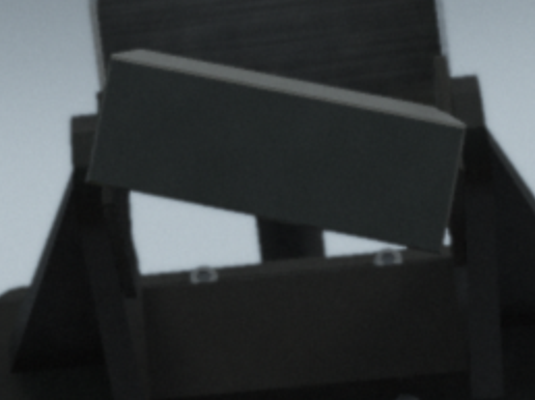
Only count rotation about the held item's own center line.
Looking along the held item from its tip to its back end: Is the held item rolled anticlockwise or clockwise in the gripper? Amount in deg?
17 degrees clockwise
